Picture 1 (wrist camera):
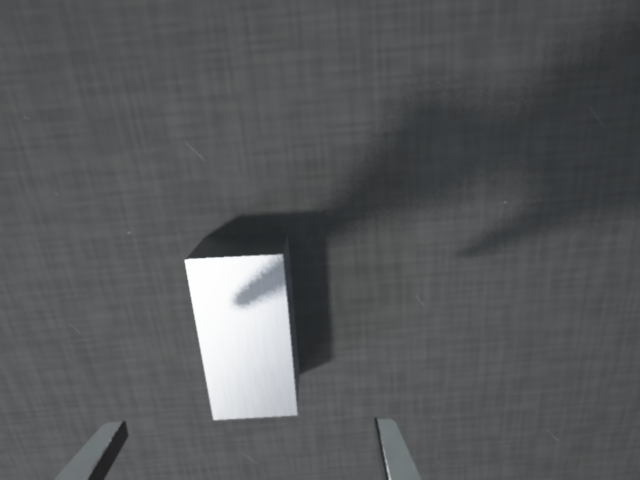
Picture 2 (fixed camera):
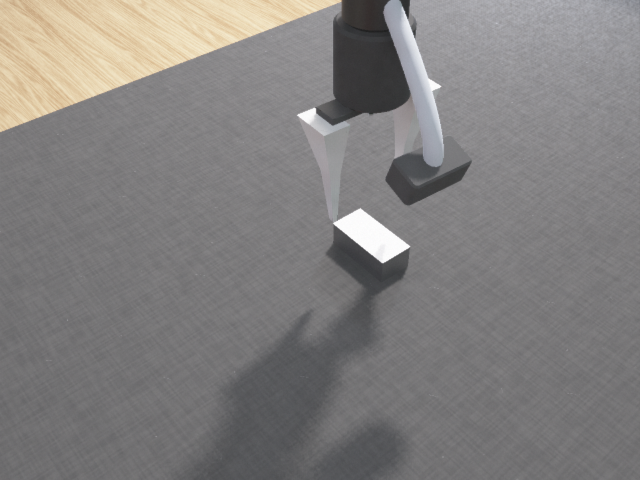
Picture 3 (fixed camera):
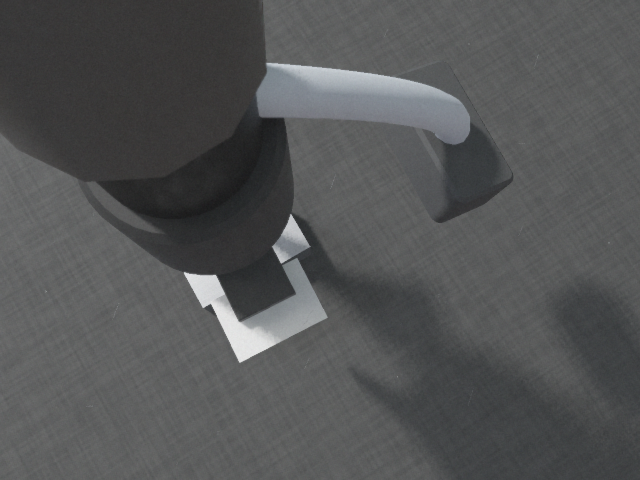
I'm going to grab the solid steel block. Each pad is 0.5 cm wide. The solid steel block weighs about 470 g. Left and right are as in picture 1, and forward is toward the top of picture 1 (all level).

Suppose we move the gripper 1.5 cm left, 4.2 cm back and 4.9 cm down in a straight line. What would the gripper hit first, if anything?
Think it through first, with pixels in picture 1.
Path of the gripper's tip: (251, 426) to (237, 417)
Height above the table: 6.8 cm to 1.9 cm
Nothing is in the way.
Answer: Nothing
